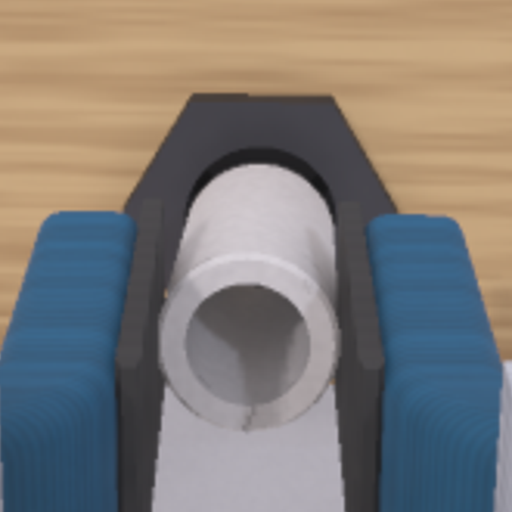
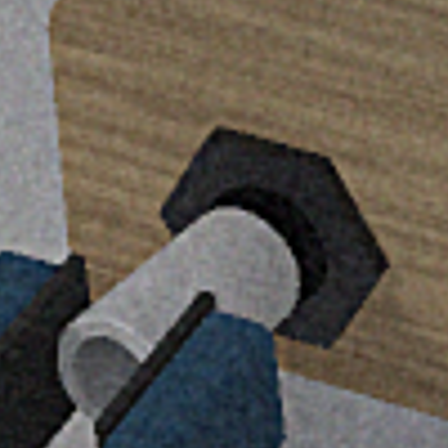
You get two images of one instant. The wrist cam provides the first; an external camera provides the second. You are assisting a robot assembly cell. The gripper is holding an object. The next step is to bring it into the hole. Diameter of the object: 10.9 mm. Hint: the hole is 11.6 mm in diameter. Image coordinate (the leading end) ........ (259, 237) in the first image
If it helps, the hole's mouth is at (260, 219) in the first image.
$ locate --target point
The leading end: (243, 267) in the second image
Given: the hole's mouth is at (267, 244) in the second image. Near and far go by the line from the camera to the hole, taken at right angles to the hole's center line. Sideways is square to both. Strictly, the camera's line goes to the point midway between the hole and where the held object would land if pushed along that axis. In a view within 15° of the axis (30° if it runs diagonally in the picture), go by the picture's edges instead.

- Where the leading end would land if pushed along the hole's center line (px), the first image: (260, 215)
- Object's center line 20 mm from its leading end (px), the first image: (247, 341)
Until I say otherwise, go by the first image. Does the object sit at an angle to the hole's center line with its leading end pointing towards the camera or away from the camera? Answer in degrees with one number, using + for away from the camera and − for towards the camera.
6
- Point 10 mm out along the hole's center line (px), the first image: (258, 276)
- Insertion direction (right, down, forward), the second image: [0.49, -0.58, 0.65]
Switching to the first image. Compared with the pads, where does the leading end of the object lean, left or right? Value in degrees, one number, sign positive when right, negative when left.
2
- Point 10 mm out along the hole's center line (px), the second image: (207, 308)
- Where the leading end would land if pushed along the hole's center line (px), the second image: (267, 242)
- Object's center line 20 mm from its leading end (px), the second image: (114, 374)
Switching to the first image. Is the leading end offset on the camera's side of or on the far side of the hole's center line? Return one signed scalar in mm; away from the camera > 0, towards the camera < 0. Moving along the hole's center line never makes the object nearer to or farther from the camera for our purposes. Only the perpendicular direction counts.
-0.3
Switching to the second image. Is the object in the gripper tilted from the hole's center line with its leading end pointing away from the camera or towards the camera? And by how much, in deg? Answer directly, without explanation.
Away, 4°
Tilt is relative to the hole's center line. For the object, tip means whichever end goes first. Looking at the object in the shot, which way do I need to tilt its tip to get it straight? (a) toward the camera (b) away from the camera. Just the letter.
a
